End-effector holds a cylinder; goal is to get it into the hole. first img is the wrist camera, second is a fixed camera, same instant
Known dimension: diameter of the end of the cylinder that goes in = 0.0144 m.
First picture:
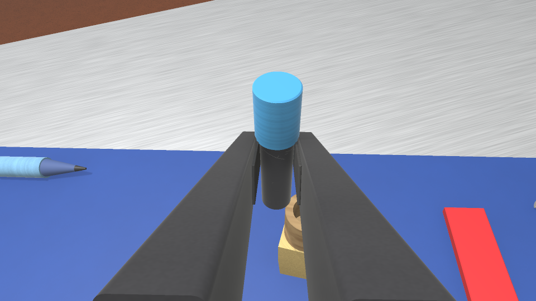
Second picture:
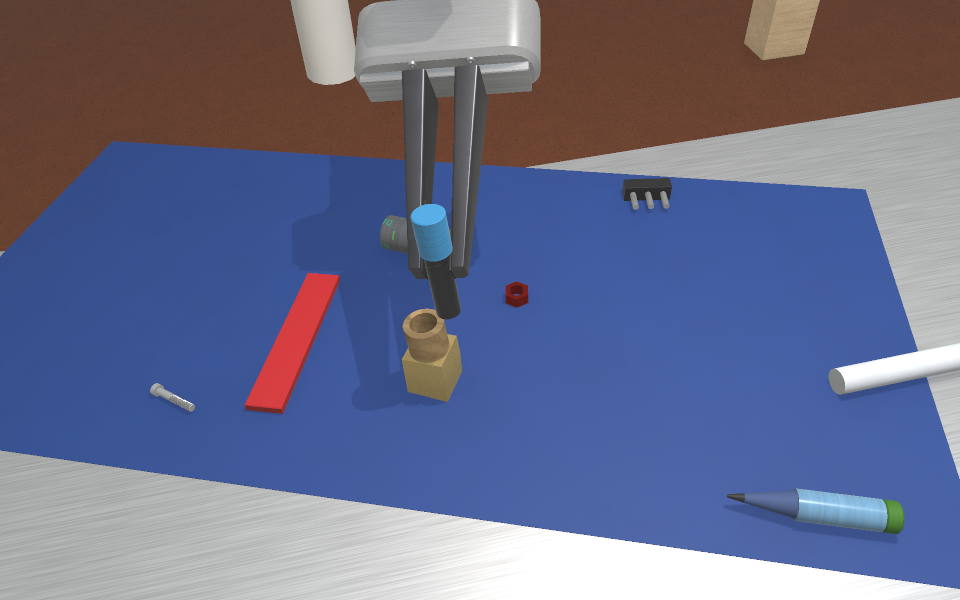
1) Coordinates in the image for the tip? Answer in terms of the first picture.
(276, 197)
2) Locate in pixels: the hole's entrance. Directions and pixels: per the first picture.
(309, 210)
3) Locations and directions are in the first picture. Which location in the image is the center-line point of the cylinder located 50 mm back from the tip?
(277, 124)
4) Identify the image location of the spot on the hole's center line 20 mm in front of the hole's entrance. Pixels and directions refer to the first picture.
(312, 187)
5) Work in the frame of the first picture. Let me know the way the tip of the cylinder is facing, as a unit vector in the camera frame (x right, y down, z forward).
[0.01, 0.67, 0.74]
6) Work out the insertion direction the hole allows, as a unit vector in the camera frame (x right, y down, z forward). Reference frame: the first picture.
[0.01, 0.67, 0.74]
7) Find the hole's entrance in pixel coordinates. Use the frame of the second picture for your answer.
(423, 322)
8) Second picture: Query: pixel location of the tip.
(448, 310)
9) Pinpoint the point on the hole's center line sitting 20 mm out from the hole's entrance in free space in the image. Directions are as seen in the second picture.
(417, 298)
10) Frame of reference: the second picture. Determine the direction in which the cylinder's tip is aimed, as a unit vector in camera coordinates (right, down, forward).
[0.12, 0.72, 0.68]
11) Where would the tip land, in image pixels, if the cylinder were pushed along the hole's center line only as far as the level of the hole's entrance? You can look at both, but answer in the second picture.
(451, 323)
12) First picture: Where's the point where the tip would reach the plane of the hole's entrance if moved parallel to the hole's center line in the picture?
(276, 208)
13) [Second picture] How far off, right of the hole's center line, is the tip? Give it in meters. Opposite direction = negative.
0.0160
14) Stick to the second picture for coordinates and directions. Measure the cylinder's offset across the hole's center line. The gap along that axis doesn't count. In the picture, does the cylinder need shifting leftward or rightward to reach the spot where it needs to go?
It needs shifting leftward.
